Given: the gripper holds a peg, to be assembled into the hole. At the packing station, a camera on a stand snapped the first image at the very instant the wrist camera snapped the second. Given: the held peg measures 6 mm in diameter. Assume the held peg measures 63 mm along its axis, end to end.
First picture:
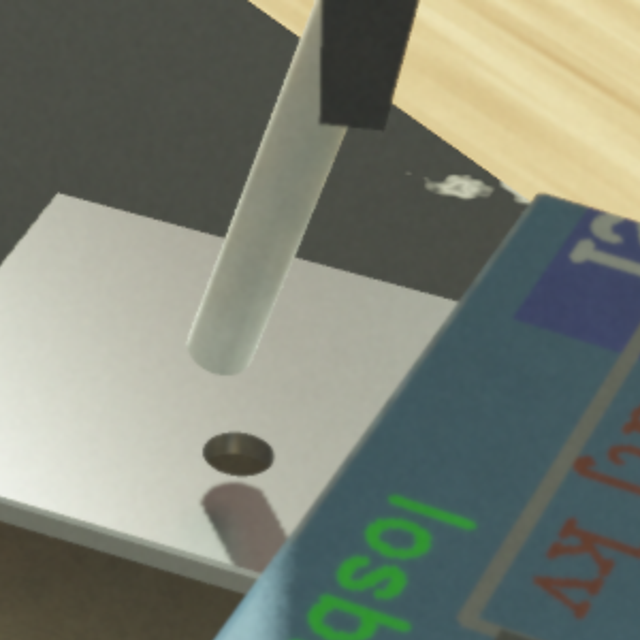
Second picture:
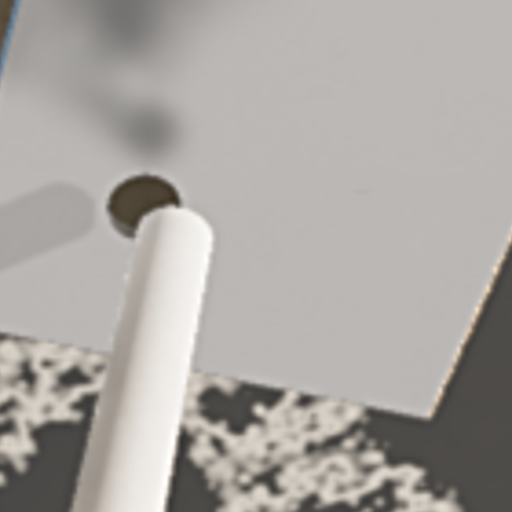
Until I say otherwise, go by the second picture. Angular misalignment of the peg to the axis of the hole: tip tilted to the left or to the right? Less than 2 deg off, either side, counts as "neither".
right
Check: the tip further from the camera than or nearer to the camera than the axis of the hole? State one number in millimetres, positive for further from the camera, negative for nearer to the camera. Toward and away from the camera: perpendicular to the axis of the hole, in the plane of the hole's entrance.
-2
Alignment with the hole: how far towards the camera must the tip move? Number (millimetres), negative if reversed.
-2
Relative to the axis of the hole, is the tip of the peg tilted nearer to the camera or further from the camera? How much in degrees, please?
nearer, 9 deg
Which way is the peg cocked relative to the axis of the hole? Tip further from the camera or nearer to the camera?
nearer
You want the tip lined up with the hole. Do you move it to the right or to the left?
left
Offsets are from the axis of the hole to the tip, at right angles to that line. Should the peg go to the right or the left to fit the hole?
It should go to the left.
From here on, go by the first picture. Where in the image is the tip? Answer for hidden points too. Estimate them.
(217, 354)
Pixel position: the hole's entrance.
(238, 454)
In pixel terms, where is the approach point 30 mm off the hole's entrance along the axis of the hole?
(269, 167)
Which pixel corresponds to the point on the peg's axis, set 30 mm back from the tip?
(311, 116)
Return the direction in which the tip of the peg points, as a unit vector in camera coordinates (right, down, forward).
[-0.24, 0.51, 0.83]
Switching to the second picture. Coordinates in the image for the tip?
(175, 230)
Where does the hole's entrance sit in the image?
(143, 207)
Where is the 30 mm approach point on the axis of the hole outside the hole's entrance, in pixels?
(177, 404)
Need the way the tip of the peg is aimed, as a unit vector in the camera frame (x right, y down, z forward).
[0.20, -0.65, 0.73]
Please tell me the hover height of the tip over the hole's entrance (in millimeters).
9 mm
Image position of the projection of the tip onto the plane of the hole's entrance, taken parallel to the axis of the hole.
(165, 178)
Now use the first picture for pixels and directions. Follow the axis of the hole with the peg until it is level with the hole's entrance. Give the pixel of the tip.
(209, 438)
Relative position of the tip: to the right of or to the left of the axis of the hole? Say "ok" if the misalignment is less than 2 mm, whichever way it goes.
left
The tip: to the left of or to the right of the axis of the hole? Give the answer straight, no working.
left
